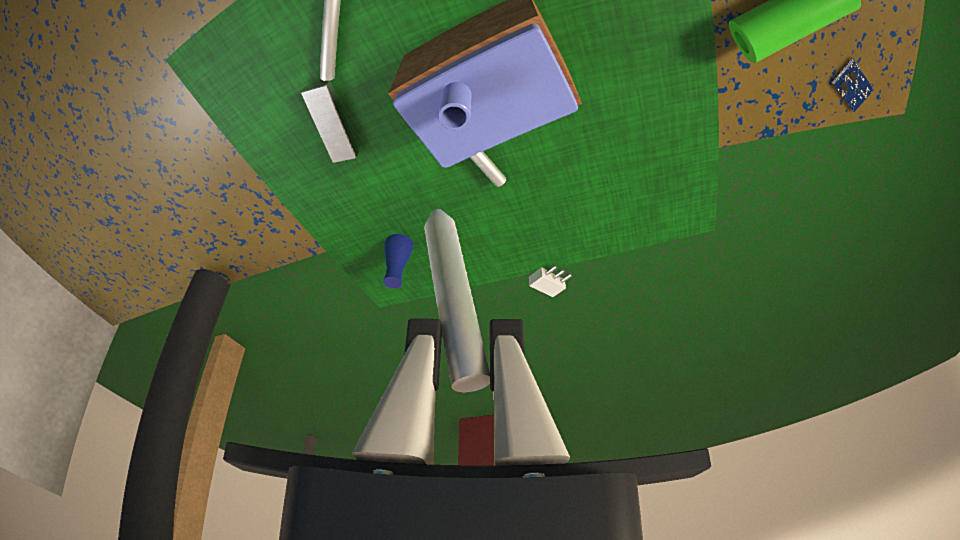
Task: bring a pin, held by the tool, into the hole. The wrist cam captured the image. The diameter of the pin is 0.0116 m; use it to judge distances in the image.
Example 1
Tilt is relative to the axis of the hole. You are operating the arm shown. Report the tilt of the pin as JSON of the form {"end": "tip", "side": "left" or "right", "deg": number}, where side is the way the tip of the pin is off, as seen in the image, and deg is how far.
{"end": "tip", "side": "left", "deg": 11.6}

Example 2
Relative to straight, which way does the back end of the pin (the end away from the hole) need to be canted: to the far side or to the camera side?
Far side

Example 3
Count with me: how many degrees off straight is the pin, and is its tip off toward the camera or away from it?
1.9 degrees, away from the camera.

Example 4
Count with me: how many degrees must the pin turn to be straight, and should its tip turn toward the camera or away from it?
1.9 degrees, toward the camera.

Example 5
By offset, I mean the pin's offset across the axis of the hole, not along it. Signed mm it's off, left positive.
2.6 mm

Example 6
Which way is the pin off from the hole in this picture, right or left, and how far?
Left, 2.6 mm

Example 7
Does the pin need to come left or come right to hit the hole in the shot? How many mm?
Right, 2.6 mm
